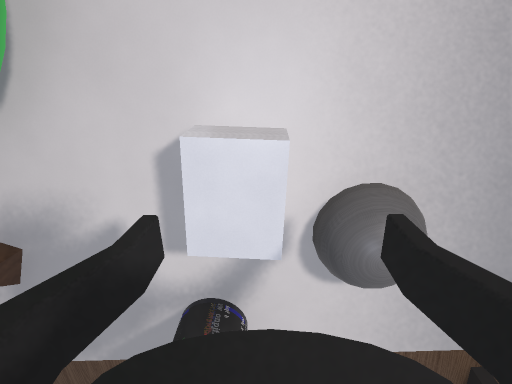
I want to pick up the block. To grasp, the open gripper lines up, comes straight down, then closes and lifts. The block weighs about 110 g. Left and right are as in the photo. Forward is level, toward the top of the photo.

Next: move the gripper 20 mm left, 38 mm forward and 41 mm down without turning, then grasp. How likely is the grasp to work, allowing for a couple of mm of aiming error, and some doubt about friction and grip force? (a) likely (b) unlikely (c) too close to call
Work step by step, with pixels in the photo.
Open fingertips: (142, 138) and (330, 135)
Their height above the table: 19 mm
Way in: clear.
The fingers overlap it by 14 mm from their tips.
Width at the pads: 54 mm
Once gripped, the pads press on it head-on.
Weight: about 110 g
Center of mass: (237, 191), 31 mm horizontally from the middle of where it's gripped
The pads can hold that.
Answer: a
